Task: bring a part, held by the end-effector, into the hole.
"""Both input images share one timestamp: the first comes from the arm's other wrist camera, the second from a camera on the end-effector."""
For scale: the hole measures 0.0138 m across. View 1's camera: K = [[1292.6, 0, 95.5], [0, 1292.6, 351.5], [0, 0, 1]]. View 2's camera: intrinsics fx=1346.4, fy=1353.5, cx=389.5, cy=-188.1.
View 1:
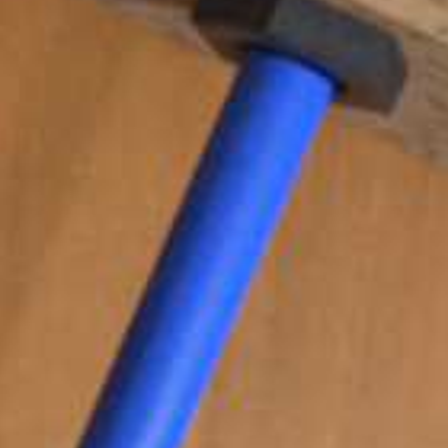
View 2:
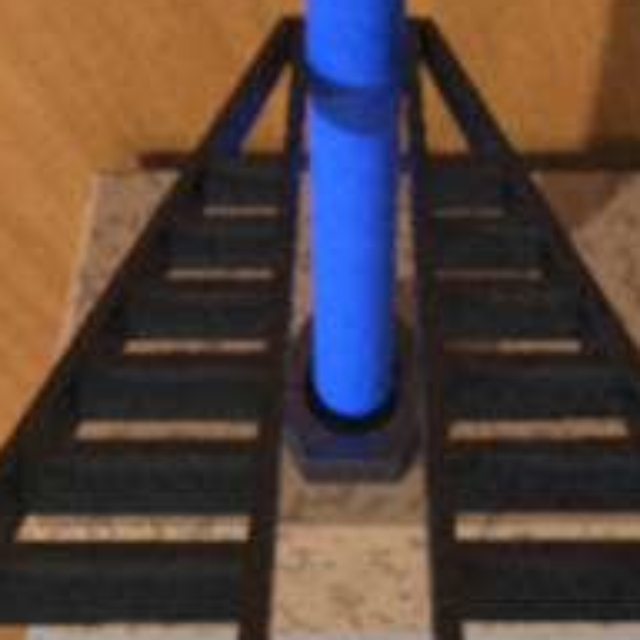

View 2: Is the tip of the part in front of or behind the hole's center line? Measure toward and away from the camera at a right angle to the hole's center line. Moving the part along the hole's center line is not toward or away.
behind
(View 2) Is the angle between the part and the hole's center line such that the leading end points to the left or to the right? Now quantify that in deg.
0.0 degrees
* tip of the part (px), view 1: [287, 71]
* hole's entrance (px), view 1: [290, 69]
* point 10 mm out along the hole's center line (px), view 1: [255, 149]
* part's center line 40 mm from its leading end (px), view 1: [151, 388]
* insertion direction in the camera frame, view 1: [0.39, -0.92, -0.04]
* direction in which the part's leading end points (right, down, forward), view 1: [0.39, -0.92, -0.04]
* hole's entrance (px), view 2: [353, 384]
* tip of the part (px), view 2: [353, 376]
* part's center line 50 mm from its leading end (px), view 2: [355, 158]
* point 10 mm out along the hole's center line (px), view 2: [354, 346]
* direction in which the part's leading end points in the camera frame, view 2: [-0.02, 0.78, 0.62]
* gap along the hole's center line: 0.2 mm
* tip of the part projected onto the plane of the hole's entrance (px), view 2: [353, 377]
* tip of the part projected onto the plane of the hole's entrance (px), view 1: [288, 70]
